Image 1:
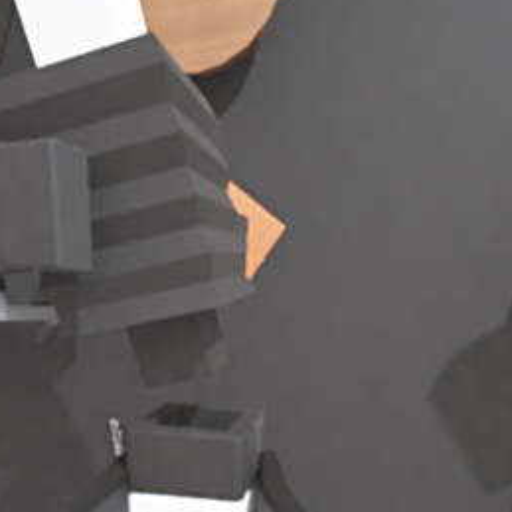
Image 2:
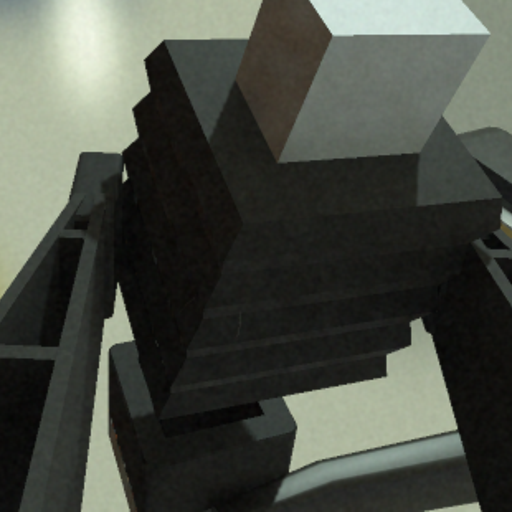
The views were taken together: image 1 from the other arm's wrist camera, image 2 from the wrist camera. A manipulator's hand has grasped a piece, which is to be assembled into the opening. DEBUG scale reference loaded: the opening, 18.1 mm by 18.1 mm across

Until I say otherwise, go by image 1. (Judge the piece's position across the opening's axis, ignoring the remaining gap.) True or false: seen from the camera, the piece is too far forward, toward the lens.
True
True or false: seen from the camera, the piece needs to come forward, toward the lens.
False
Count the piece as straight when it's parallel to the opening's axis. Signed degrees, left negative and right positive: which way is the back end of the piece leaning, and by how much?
-15.0°
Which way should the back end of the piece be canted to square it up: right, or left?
It should be canted right.
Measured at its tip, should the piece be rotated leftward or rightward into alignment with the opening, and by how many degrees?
Leftward, 15.0°
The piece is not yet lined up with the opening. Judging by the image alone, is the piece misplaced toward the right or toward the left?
Toward the left
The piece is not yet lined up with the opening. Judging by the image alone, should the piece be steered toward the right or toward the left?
Toward the right
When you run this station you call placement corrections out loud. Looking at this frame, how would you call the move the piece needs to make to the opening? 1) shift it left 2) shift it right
2
